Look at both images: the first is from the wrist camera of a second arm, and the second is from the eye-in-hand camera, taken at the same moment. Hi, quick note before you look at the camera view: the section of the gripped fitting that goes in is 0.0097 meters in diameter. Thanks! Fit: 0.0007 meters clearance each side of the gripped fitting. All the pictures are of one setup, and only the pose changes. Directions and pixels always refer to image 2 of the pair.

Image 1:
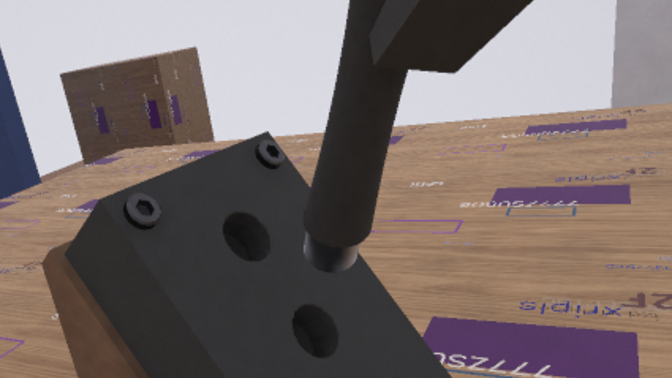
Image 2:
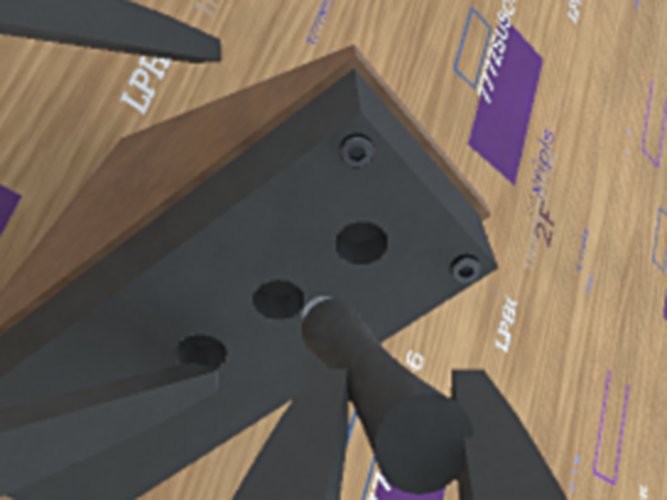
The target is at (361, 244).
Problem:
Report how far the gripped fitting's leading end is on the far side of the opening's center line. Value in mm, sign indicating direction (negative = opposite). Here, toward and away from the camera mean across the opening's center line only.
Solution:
9
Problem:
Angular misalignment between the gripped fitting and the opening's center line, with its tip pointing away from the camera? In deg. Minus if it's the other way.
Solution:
28
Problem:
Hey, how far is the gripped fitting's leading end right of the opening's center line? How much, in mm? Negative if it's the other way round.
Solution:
-9
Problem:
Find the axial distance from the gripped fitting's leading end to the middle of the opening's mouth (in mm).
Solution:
13

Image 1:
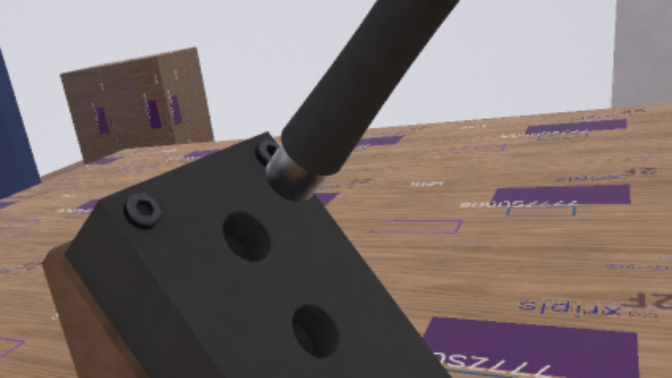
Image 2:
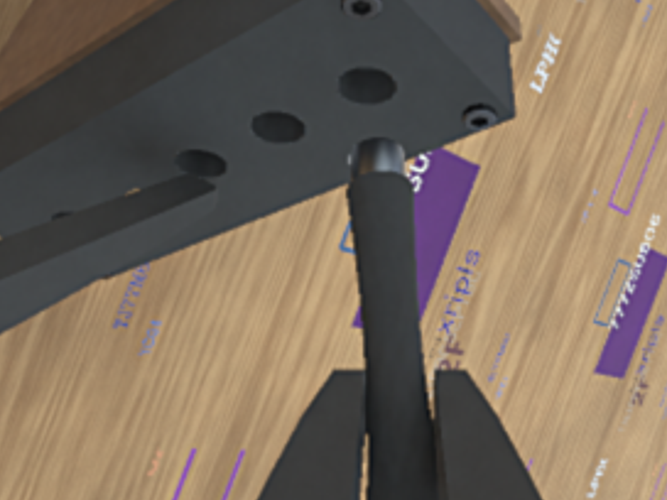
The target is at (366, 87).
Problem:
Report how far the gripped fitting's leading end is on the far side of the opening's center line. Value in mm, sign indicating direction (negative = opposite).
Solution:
-1
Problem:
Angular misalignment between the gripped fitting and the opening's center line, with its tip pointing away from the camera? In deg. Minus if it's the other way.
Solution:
8
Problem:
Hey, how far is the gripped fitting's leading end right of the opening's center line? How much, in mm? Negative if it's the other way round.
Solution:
2
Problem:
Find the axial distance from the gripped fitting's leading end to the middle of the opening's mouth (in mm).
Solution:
16
